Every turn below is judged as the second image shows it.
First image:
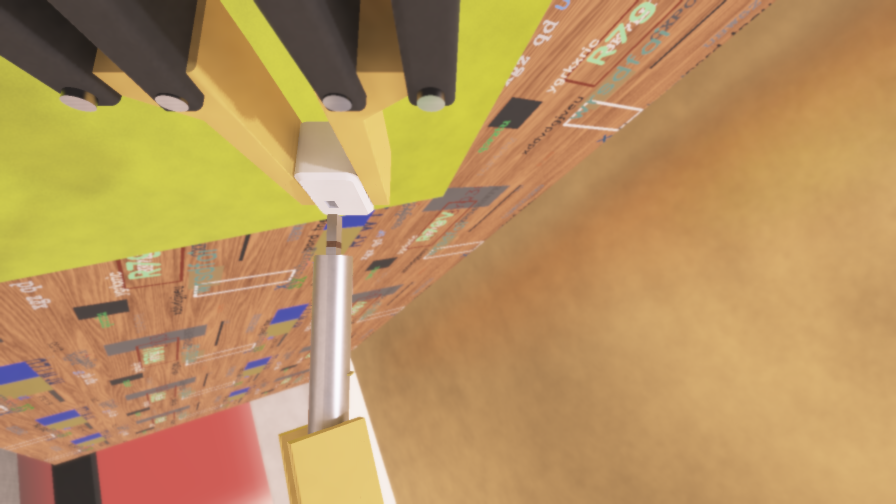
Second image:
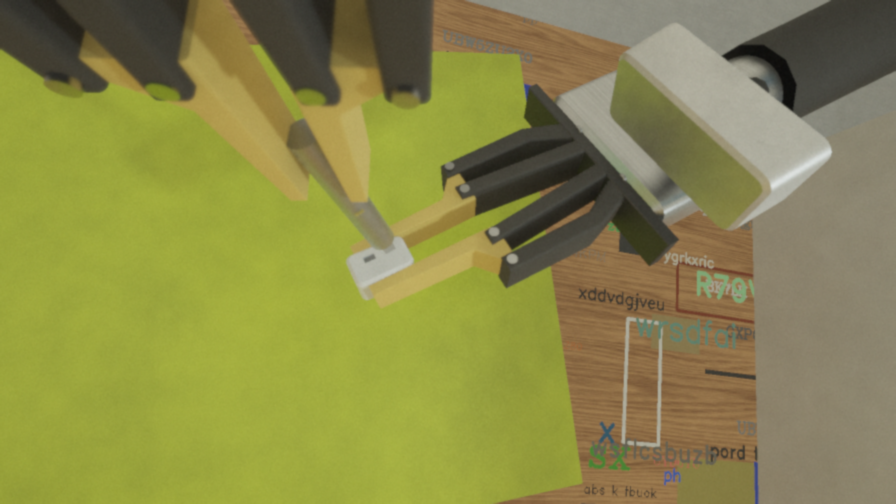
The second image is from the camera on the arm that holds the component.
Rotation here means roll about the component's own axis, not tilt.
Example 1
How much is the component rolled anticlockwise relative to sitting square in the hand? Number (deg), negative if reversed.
+29.1
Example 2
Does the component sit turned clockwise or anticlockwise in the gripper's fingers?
anticlockwise
